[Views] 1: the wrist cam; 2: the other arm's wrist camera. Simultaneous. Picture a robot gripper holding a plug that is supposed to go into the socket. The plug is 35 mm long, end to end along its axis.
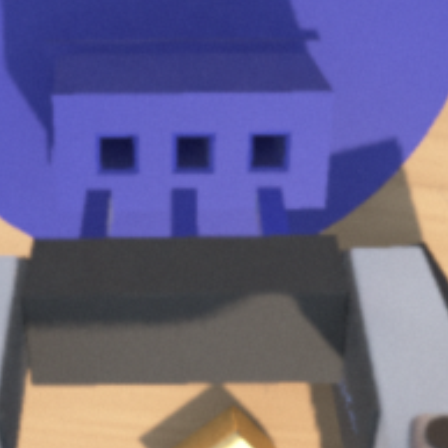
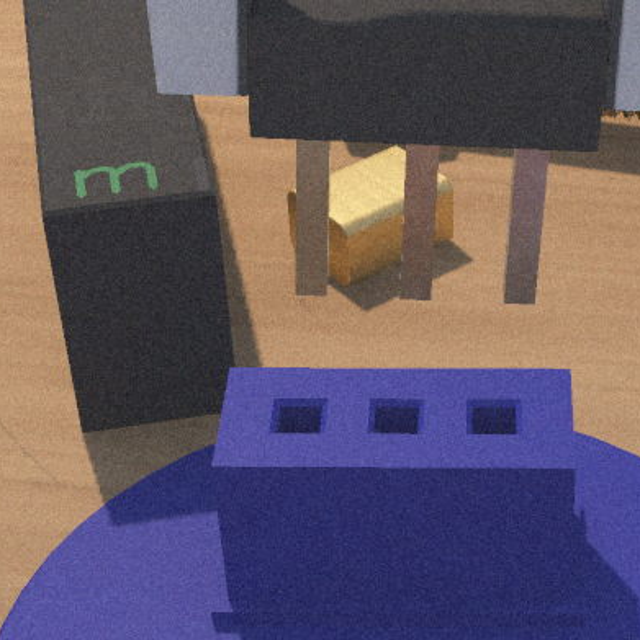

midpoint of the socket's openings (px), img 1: (193, 153)
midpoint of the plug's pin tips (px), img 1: (184, 199)
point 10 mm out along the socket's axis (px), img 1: (198, 176)
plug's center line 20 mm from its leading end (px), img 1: (184, 273)
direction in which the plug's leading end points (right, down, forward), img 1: [0.00, -0.58, 0.82]
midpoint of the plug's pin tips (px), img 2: (415, 292)
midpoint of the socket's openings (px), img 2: (396, 416)
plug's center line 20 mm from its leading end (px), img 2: (423, 134)
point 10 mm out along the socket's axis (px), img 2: (393, 351)
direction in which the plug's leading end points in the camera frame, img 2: [-0.04, 0.82, 0.58]
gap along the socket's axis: 18.6 mm
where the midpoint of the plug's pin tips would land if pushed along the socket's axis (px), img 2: (418, 415)
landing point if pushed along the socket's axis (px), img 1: (176, 154)
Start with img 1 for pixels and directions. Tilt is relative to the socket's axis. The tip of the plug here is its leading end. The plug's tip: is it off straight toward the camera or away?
Toward, by 4.4°.
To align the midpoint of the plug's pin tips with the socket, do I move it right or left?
right
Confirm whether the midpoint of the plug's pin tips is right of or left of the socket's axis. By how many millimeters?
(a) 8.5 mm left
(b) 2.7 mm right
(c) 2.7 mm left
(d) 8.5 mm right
c
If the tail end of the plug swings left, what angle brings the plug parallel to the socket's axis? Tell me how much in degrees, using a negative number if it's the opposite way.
-4.5
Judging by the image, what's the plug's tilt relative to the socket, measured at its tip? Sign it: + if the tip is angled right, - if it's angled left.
4.5°
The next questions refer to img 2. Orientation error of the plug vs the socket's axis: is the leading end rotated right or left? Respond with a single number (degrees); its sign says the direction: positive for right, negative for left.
-3.8
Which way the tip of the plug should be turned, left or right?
It should be turned to the right.
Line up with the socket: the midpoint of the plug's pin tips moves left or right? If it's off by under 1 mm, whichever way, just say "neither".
left
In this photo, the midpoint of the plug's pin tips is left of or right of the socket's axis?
right
